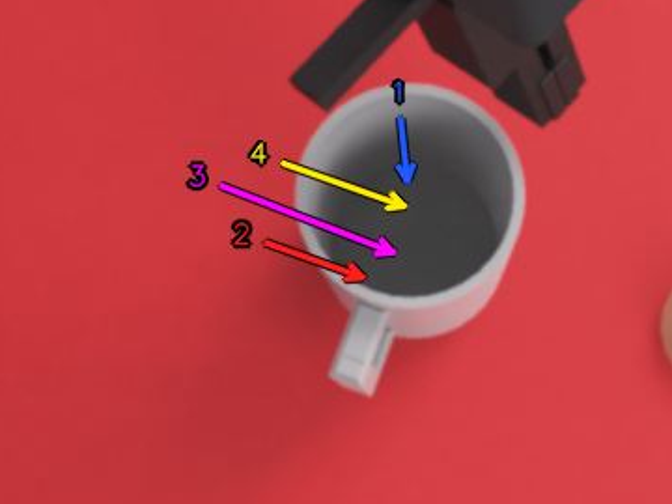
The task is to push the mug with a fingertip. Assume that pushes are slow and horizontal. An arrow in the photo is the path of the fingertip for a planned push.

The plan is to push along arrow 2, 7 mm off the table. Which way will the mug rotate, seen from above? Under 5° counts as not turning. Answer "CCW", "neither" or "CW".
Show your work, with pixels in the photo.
The push goes from [266, 242] to [362, 277].
In the photo, it goes mostly right.
The center of mass is at [407, 241]. Projected to the push's height, it's at [408, 257].
The push's line passes below the center of mass.
Pushing right, below the center of mass, turns it counterclockwise.
Answer: CCW
